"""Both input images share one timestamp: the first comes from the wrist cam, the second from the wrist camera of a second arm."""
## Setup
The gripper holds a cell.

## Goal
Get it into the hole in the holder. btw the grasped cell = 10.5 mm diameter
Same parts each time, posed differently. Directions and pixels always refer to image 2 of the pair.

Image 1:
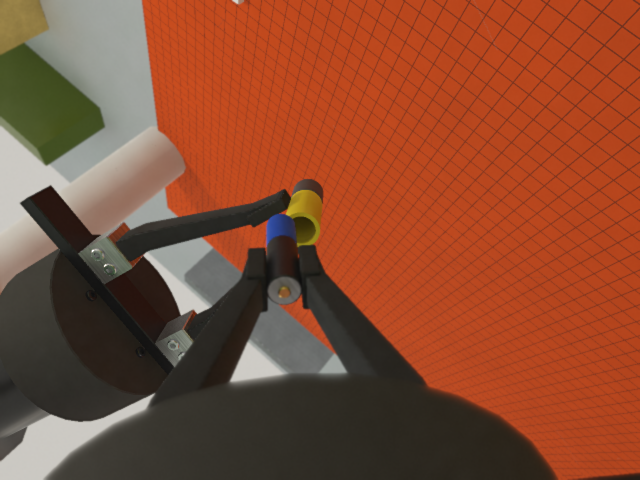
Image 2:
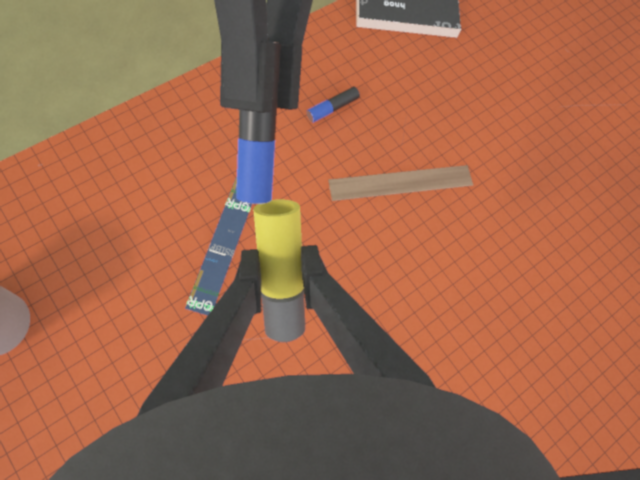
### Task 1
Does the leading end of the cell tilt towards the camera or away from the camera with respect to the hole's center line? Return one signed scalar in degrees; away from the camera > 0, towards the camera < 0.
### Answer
-4.3
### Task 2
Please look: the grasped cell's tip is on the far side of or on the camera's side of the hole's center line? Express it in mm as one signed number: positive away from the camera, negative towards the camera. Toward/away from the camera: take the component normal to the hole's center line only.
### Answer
-4.2
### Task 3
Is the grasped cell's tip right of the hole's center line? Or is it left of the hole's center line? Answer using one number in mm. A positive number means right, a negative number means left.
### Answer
-6.7
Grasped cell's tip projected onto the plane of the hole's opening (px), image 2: (255, 214)

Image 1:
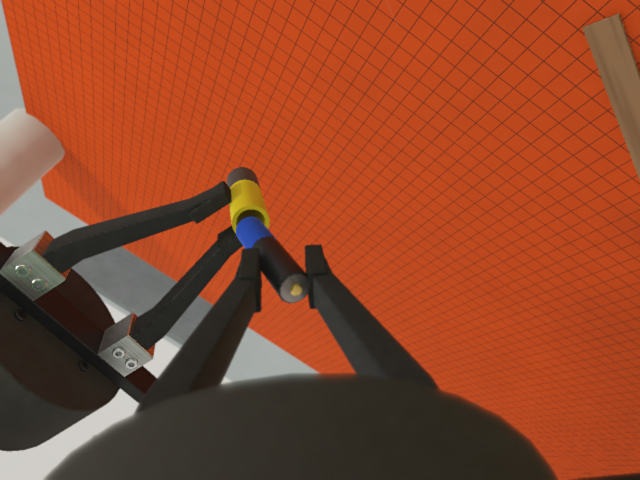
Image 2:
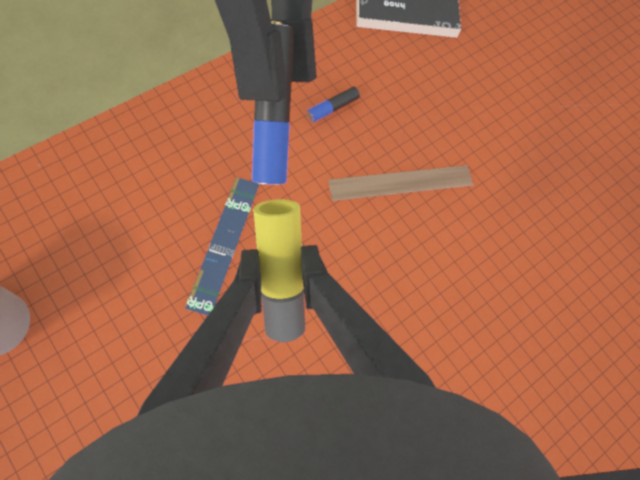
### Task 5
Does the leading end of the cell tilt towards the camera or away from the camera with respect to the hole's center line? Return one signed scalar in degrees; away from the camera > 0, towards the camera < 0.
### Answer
-11.1
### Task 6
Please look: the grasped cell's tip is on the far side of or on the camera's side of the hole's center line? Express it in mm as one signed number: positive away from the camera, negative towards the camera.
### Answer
-0.4
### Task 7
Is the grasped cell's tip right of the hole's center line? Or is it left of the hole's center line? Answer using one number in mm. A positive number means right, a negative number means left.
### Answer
-1.8
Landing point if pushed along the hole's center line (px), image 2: (271, 208)

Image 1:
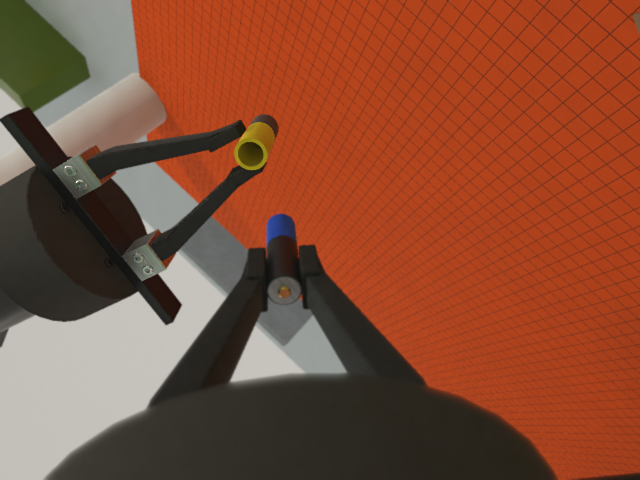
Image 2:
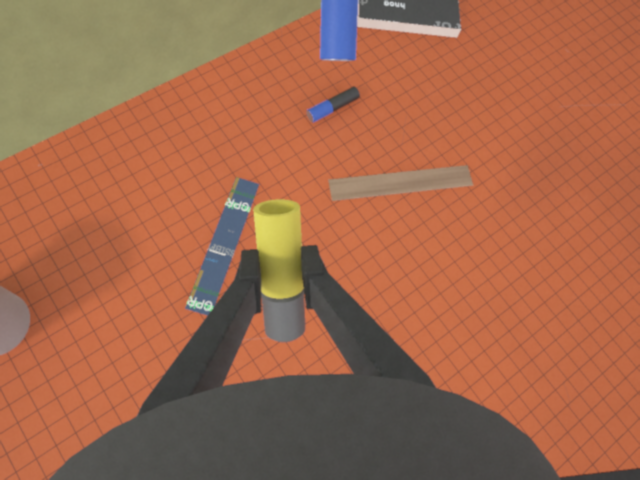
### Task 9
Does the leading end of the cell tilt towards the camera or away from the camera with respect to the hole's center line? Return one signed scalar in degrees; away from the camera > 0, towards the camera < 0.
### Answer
-6.6
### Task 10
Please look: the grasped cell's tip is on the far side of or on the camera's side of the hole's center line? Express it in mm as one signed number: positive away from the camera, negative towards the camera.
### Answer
9.6
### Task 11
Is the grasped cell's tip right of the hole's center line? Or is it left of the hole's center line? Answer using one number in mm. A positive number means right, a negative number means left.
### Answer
20.1
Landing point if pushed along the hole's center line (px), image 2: (339, 194)

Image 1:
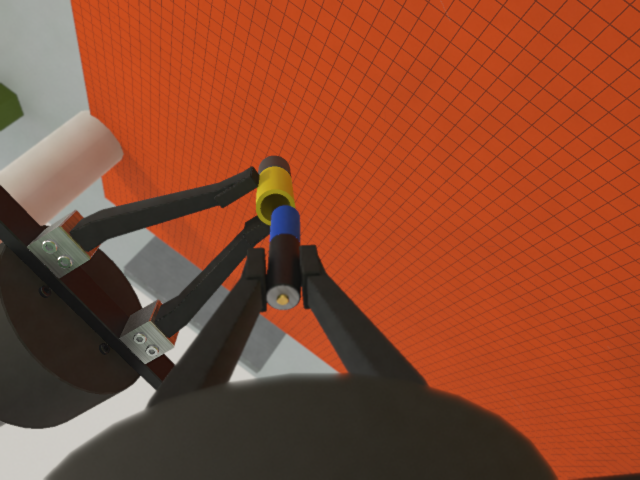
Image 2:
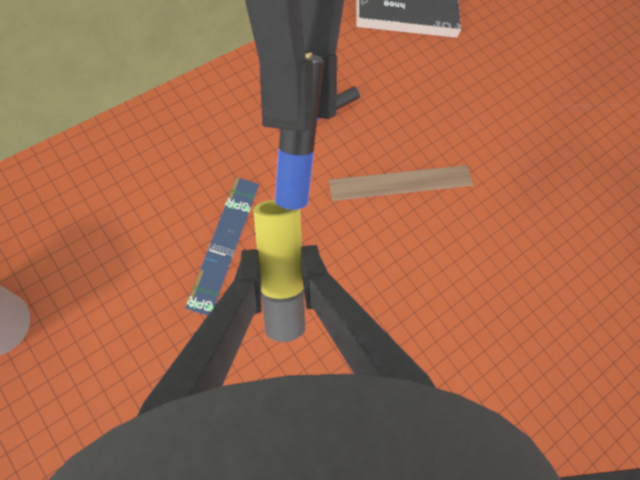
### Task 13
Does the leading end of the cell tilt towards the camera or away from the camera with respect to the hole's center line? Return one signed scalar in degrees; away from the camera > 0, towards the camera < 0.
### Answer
7.9
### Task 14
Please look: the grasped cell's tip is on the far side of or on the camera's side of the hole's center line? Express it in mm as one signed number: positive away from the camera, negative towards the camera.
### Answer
1.5
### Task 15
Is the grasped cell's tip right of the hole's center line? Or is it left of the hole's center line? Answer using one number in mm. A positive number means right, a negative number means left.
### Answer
4.7
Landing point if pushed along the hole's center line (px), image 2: (291, 205)

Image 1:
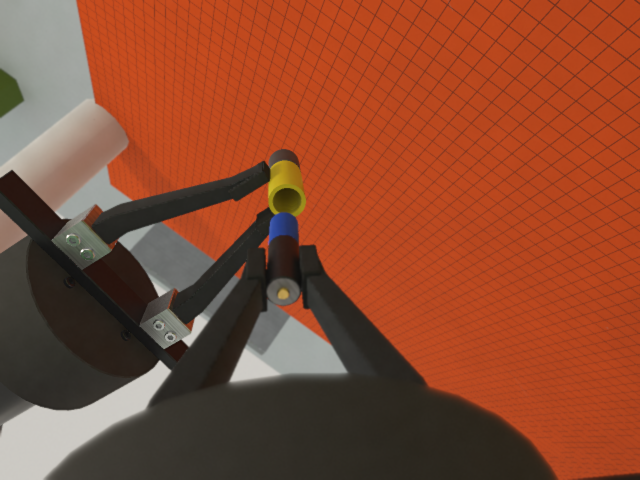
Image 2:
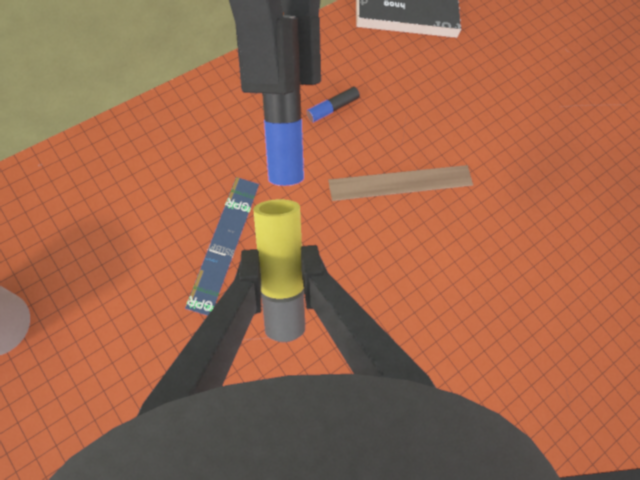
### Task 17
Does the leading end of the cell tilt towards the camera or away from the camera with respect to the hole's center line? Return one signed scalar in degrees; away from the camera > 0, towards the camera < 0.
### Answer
2.4
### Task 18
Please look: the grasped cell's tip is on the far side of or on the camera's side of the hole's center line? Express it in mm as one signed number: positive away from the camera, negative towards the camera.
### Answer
-4.0
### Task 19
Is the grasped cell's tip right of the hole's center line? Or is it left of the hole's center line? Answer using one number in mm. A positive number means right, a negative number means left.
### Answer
3.4
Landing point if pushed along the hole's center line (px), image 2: (288, 211)

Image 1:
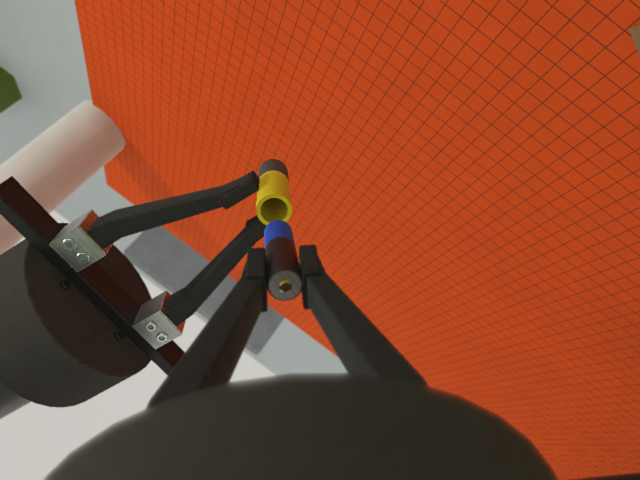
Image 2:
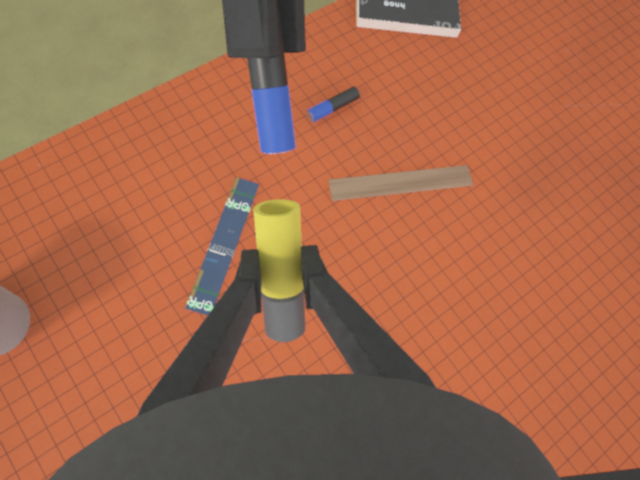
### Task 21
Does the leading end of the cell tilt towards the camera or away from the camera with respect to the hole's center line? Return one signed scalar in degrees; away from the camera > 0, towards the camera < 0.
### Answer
-4.5
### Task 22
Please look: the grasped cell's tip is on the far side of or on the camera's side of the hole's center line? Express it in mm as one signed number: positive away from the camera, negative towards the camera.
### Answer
0.4
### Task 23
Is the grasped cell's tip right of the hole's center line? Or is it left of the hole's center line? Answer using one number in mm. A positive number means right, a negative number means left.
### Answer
1.6
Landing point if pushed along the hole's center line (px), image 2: (282, 206)
